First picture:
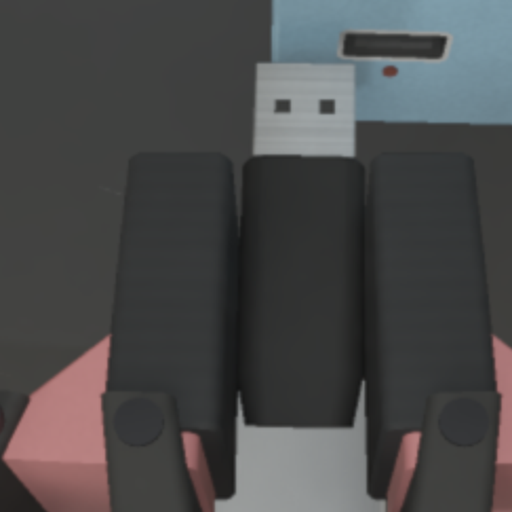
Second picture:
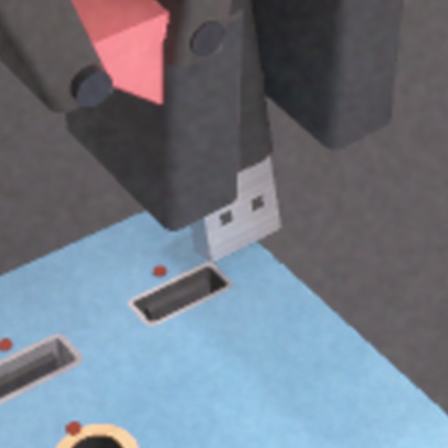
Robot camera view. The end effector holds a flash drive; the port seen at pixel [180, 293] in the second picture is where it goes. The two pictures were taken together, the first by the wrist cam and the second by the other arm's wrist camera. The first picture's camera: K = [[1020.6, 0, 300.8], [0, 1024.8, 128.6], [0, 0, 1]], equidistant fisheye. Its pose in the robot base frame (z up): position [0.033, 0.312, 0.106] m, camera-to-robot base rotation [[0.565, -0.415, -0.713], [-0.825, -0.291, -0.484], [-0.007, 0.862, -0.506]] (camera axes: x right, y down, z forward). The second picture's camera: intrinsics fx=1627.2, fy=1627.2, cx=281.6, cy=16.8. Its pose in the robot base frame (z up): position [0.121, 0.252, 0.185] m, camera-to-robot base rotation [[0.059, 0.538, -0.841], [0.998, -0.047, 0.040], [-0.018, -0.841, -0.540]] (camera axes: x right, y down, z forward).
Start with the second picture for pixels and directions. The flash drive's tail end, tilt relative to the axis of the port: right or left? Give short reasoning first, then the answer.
Tip at (238, 240)
10 mm back along its center line: (227, 177)
If it were straight, that would be at (236, 184)
The difference has a component of 7.5 px left
At about 7.37 px/mm, that's 7.5 / 7.37 = 1.0 mm
Its tail end leans asin(1.0 / 10) = 6° that way, so its tip points right
Answer: Left
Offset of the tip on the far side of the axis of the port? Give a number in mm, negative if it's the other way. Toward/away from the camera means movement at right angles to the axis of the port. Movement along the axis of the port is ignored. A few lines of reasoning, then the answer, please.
The second picture: tip at (238, 240), port at (180, 293)
The first picture: tip at (305, 69), port at (394, 45)
Let g be the gap along the axis, d the offset away from the second picture's camera, and s the offset to the right in the second picture
s ≈ 8.3 mm
In the second picture it looks 6.6 mm out along the axis: 0.74 g + 0.67 d - 0.02 s = 6.6
In the first picture it looks -11.0 mm across the axis (right is positive): -0.64 d - 0.77 s = -11.0
Solving: g = 2.6 mm, d = 7.2 mm
Answer: 7.2
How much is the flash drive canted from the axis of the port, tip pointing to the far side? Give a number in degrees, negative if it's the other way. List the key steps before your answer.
If it were straight, the flash drive would be seen about 50° from end-on
It's seen about 60° from end-on
Its tail end leans 60 - 50 = 10° to the far side, so its tip points to the near side
Answer: -10
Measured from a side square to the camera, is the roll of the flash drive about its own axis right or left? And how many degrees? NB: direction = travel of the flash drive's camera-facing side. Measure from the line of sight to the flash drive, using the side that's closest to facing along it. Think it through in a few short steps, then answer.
Across its tip, its midline runs from (203, 258) to (272, 223)
Square to the camera, that would run from (195, 248) to (281, 233)
So it's rolled about 31° right
Answer: Right, 31°
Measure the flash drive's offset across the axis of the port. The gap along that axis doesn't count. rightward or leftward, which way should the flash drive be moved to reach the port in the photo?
leftward
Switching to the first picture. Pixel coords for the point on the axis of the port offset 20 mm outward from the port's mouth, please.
(401, 191)
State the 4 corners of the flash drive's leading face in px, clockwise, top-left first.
(256, 61), (355, 62), (353, 76), (257, 75)
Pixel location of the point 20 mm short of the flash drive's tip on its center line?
(302, 229)
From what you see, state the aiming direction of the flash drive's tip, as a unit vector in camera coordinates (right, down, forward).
[0.02, -0.95, 0.32]
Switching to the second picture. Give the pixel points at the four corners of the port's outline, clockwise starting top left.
(131, 302), (209, 265), (230, 285), (151, 324)
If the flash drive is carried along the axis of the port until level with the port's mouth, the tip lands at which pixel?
(238, 254)
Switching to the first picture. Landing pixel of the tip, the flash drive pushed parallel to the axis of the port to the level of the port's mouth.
(305, 52)
